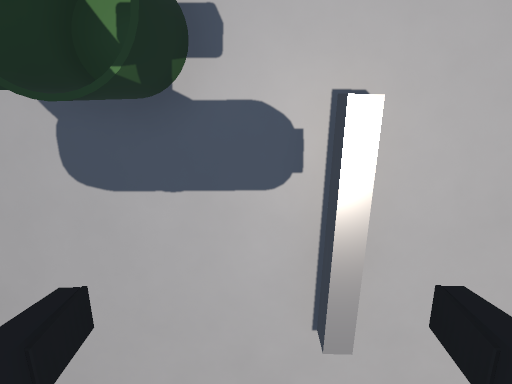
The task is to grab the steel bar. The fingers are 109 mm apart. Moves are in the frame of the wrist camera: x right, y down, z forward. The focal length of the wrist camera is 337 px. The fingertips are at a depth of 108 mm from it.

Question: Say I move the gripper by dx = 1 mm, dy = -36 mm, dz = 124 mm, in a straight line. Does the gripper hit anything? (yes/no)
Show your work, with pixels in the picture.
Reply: Path of the gripper's tip: (260, 306) to (259, 193)
Height above the table: 170 mm to 41 mm
Nothing is in the way.
Answer: no

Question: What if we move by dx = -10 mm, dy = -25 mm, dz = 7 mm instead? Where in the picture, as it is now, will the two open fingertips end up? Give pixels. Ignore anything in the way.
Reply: (72, 227) and (390, 226)

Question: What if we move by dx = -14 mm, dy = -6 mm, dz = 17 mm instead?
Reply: (76, 273) and (369, 272)

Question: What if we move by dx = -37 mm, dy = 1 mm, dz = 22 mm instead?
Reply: (22, 289) and (304, 288)

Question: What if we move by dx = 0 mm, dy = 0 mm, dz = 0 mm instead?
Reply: (91, 305) and (431, 304)

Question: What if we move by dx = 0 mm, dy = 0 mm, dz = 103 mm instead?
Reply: (171, 250) and (345, 250)

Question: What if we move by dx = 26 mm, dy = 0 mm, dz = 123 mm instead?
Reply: (216, 245) and (375, 245)

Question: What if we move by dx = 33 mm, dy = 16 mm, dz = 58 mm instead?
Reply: (215, 299) and (436, 298)

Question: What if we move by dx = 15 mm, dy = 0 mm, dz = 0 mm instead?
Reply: (139, 306) and (479, 305)
